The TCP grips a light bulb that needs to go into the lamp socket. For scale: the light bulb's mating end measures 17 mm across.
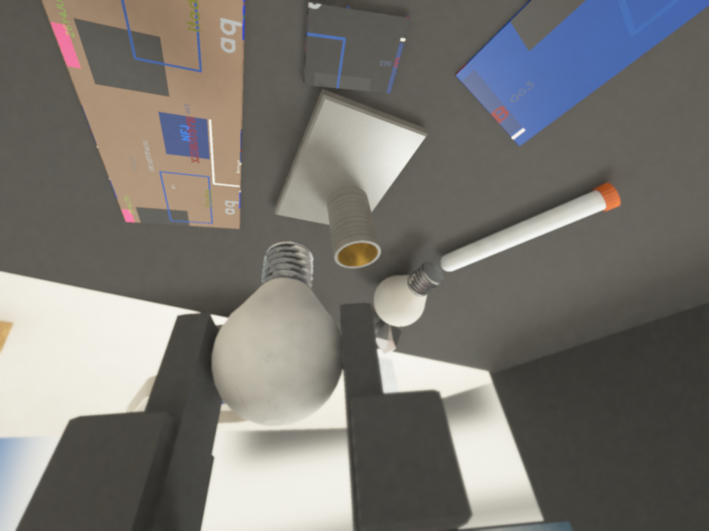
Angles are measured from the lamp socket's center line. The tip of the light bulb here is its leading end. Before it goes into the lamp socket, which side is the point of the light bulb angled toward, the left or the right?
It's angled toward the right.

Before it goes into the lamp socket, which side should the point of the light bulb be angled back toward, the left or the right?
It should be angled back toward the left.

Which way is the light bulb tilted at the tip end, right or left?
Right

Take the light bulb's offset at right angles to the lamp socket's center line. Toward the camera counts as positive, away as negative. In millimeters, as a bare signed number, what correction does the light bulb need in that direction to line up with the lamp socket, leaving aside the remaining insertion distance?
-22.5

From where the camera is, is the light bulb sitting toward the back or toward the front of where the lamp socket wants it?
front

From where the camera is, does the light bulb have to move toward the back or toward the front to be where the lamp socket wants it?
back

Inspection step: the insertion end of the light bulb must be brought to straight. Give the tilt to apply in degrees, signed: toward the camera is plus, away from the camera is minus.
8°

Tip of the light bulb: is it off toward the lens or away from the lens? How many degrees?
Away from the lens, 8°

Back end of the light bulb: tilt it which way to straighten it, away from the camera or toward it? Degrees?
Away from the camera, 8°

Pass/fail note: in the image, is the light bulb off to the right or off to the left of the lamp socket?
Off to the left
